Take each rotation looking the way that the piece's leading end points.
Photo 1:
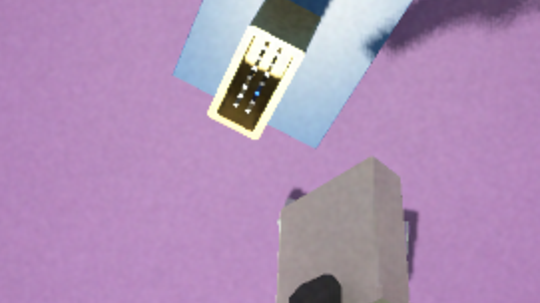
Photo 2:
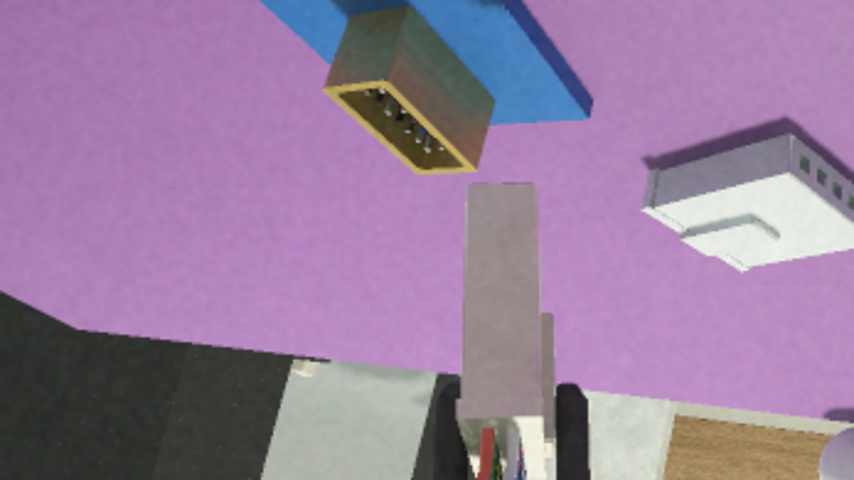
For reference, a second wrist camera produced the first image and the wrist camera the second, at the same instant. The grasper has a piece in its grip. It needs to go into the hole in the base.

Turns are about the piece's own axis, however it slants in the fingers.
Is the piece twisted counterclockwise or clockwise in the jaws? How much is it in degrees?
counterclockwise, 3 deg
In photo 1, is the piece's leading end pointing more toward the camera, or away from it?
away
